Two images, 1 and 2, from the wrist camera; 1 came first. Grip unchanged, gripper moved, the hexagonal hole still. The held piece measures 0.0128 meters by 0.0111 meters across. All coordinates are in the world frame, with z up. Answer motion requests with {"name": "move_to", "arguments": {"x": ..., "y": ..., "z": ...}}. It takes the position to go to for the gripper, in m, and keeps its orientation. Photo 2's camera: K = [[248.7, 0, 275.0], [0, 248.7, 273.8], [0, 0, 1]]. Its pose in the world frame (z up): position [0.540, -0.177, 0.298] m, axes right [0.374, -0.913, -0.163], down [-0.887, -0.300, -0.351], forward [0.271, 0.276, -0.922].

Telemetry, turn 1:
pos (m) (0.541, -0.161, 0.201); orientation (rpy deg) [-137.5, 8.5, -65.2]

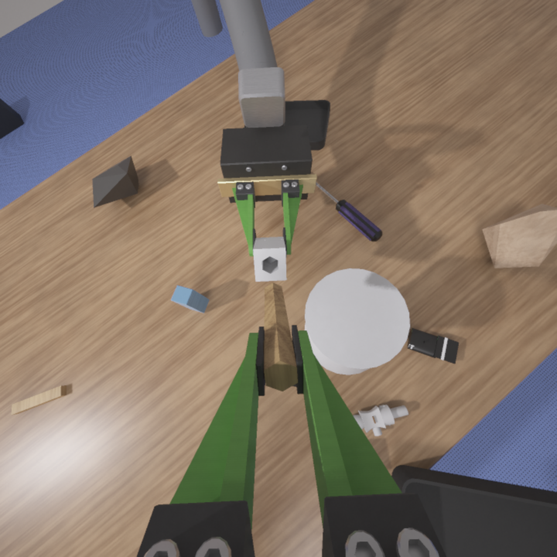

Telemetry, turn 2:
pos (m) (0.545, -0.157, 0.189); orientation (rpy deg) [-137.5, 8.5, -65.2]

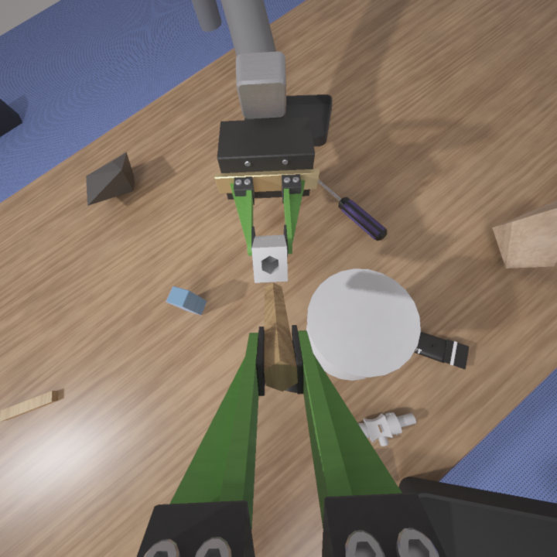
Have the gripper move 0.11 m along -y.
{"name": "move_to", "arguments": {"x": 0.545, "y": -0.267, "z": 0.189}}
